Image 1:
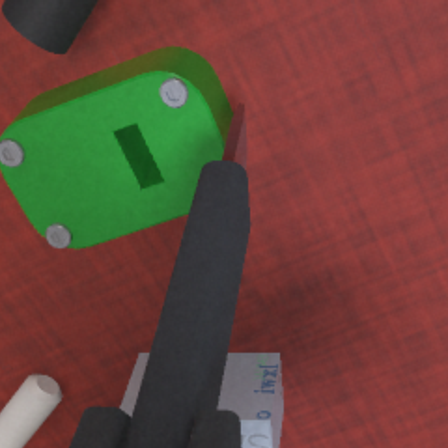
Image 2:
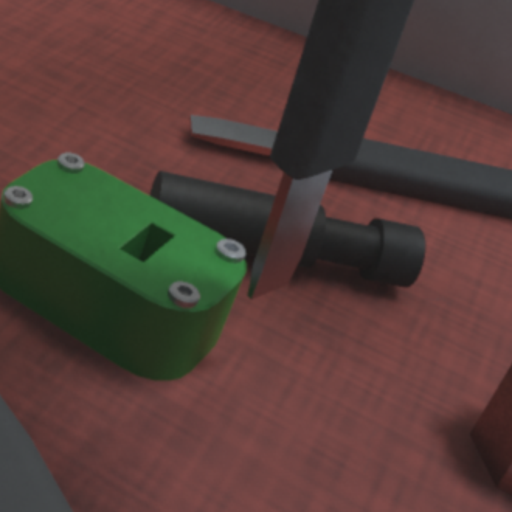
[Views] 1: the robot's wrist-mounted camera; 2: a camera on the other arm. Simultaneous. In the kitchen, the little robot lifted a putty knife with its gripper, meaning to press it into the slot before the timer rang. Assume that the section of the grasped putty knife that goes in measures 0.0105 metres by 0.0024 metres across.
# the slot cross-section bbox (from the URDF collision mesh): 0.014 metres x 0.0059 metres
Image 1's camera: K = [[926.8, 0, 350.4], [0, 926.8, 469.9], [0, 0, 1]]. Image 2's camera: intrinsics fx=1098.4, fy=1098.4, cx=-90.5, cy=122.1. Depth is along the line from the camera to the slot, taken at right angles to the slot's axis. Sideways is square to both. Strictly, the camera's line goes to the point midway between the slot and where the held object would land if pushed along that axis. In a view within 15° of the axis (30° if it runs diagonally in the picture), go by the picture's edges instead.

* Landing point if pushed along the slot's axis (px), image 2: [261, 305]
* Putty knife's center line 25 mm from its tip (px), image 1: [230, 180]
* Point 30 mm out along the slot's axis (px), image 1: [110, 212]
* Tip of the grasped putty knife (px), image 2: [267, 290]
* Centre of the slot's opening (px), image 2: [147, 241]
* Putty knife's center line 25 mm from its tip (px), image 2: [301, 191]
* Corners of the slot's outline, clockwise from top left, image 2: [119, 247], [151, 221], [175, 234], [143, 261]
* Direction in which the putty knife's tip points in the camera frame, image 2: [-0.07, 0.82, 0.57]

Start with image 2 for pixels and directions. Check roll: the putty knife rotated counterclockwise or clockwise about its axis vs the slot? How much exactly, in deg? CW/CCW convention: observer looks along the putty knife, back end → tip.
Clockwise, 20°

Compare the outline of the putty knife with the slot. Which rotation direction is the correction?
Counterclockwise

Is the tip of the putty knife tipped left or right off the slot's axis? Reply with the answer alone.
Right

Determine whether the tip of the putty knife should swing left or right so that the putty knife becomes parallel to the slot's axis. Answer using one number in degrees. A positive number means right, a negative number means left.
-3
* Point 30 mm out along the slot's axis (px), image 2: [187, 123]

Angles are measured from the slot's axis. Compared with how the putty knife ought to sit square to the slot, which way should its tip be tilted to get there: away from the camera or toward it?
Toward it

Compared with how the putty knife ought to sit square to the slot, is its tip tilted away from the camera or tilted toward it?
Away from the camera
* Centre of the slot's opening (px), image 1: [138, 157]

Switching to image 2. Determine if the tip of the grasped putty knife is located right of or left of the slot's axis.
Right

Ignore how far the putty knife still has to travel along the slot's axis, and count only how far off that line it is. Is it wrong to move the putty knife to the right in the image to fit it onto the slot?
Yes
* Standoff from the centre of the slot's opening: 0.40 cm

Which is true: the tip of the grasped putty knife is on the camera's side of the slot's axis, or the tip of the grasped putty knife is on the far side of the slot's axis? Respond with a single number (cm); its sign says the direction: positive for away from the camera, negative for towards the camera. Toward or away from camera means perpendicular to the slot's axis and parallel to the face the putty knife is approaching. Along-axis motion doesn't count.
-0.69

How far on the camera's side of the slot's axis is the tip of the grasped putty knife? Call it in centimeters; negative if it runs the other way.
0.69
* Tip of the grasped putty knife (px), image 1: [243, 125]
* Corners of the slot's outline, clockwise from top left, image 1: [112, 132], [136, 123], [164, 181], [141, 189]
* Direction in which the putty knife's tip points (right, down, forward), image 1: [0.02, -0.70, 0.71]
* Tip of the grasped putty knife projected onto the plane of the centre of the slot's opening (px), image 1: [245, 119]
